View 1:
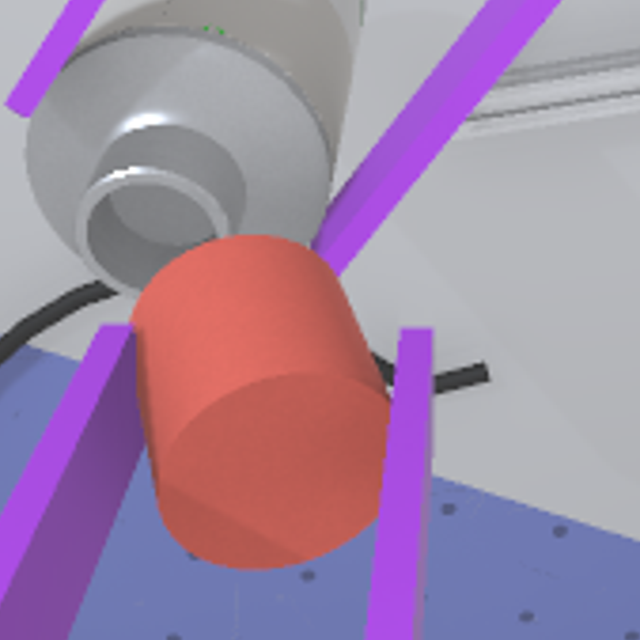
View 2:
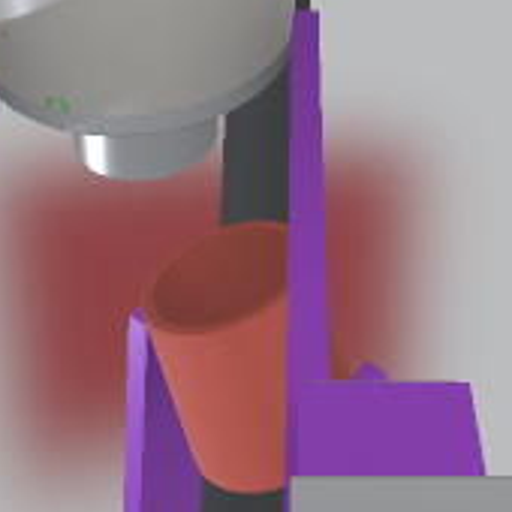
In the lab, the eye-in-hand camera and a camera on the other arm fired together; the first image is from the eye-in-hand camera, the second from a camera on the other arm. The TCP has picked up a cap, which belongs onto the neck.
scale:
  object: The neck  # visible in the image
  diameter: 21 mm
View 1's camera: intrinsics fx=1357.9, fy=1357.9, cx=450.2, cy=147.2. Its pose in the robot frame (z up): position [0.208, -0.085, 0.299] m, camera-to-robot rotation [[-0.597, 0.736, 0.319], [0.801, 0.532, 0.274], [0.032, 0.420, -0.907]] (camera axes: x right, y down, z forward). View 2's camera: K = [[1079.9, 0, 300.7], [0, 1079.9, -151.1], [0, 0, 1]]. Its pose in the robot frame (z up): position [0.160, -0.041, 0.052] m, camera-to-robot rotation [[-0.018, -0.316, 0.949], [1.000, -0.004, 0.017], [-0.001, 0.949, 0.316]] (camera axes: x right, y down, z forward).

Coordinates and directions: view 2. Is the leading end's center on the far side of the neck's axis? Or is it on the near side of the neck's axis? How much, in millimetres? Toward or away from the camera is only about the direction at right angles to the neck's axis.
Near side, 10 mm
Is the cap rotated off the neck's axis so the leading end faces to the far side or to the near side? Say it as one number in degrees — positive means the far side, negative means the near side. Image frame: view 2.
13
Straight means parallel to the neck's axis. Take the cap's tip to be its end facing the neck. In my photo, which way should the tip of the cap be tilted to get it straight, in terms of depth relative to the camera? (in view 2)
Toward the camera
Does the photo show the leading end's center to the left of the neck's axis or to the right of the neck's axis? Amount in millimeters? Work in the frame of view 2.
Right, 10 mm
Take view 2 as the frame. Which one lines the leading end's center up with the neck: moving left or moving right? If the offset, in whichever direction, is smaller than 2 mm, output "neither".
Left
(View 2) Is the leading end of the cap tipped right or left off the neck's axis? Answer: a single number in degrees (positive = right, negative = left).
-14
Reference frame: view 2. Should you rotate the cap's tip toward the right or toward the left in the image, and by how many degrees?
Toward the right, 14°
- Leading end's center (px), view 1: (239, 326)
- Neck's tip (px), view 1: (152, 239)
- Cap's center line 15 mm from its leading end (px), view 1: (264, 406)
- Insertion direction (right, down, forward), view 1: [0.02, -0.49, 0.87]
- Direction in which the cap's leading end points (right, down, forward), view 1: [-0.31, -0.47, 0.82]
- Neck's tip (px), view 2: (146, 133)
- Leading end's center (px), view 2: (226, 273)
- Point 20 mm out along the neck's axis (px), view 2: (154, 238)
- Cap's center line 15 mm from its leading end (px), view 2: (254, 359)
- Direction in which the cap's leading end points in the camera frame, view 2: [-0.27, -0.94, -0.21]
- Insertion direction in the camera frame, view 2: [0.00, -0.91, -0.40]
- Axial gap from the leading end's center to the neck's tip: 19 mm
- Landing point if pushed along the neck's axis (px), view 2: (222, 172)
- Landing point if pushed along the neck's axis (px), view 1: (262, 240)
